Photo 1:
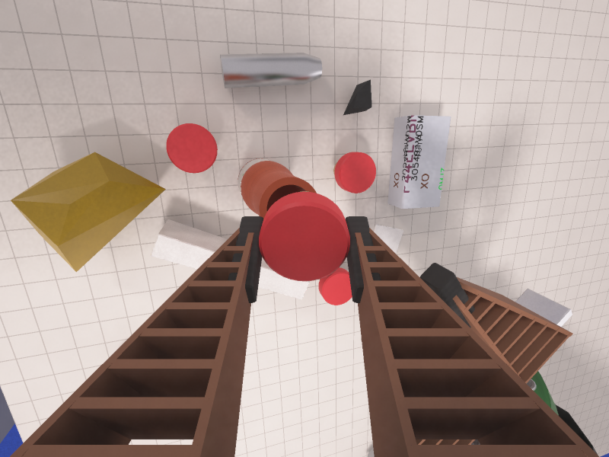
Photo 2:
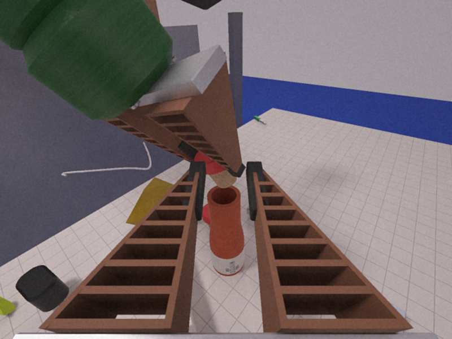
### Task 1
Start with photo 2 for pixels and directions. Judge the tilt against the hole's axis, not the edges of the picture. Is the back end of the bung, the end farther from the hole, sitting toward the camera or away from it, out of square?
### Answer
Away from it
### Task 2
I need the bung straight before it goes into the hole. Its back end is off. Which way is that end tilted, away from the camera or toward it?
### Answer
Away from the camera.
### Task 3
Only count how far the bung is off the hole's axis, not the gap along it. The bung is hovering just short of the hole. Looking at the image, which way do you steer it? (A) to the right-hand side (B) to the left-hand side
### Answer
B
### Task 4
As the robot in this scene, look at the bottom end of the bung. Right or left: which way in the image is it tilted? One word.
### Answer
right
